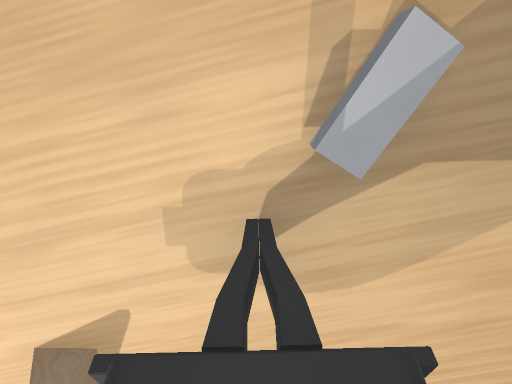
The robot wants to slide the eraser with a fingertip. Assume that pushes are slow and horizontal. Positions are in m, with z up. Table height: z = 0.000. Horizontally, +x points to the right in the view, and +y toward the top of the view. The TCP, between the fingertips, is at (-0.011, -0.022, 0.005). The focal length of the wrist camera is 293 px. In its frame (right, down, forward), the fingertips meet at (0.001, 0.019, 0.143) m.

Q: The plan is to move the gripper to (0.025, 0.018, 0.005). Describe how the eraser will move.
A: It slides along with almost no turn.
